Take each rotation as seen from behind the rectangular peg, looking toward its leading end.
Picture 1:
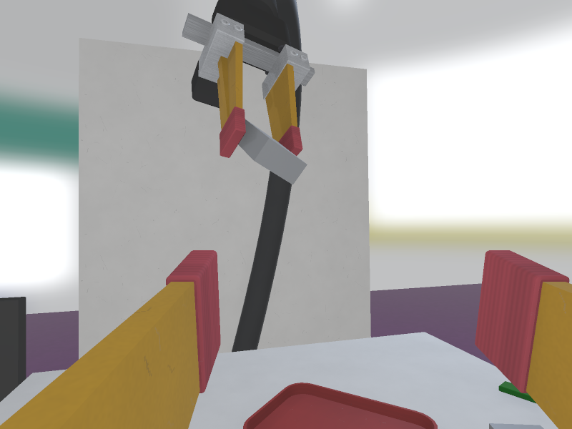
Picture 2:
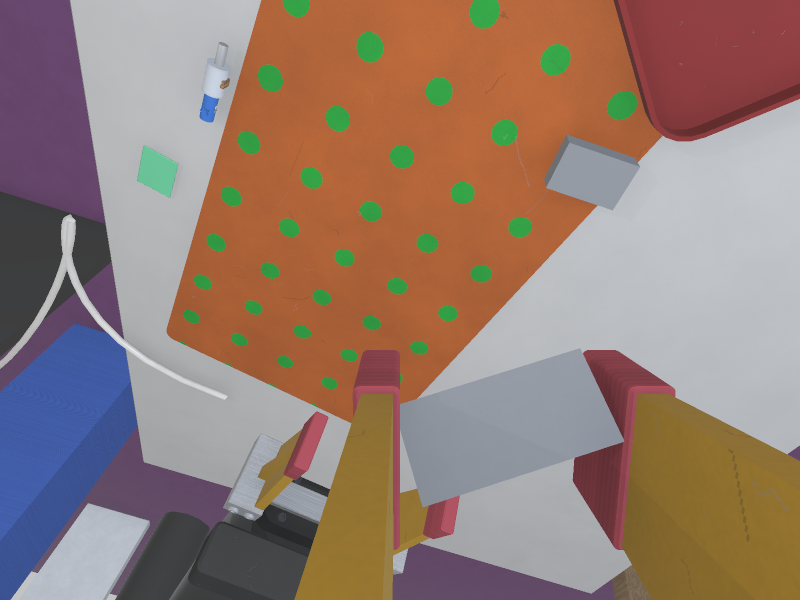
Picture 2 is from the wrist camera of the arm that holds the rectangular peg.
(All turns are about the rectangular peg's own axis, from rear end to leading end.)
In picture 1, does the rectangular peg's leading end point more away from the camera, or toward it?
toward

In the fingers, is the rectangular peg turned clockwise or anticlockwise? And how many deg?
16.6 degrees anticlockwise
